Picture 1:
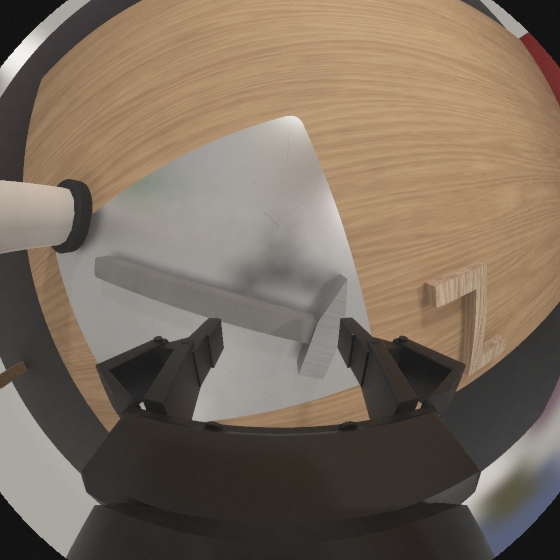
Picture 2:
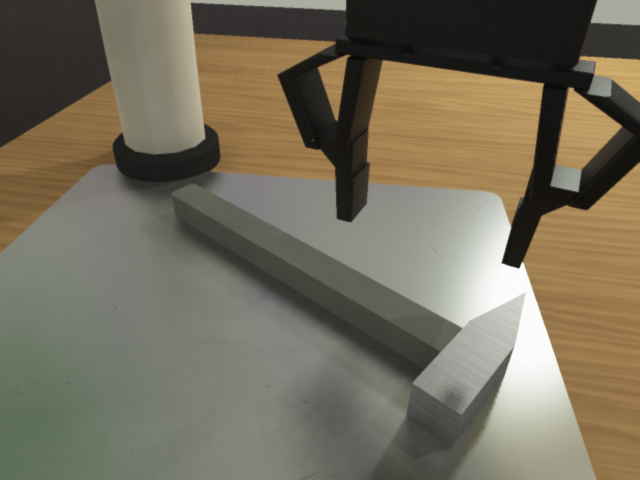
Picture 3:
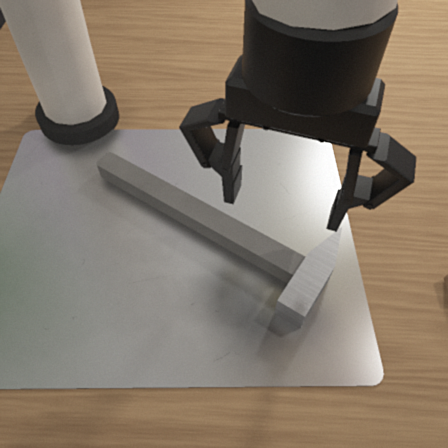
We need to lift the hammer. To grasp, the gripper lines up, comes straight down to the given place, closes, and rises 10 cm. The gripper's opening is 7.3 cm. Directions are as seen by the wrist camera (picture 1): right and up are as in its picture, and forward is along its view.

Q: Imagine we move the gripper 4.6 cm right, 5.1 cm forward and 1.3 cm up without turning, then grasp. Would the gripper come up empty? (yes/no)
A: yes

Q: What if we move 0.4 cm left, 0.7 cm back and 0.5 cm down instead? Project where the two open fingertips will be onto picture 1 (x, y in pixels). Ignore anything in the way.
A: (213, 344) and (334, 344)

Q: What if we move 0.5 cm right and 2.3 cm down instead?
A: (231, 367) and (343, 365)

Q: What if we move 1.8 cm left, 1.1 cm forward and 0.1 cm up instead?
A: (202, 327) and (308, 329)

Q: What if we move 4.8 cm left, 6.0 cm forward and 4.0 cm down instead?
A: (193, 355) and (268, 359)

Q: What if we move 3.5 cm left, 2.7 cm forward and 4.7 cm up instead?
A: (187, 262) and (282, 261)

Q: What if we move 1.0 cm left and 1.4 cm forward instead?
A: (214, 328) and (319, 329)

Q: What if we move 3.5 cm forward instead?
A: (233, 322) and (327, 322)

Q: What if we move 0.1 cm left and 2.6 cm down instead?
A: (223, 370) and (335, 370)
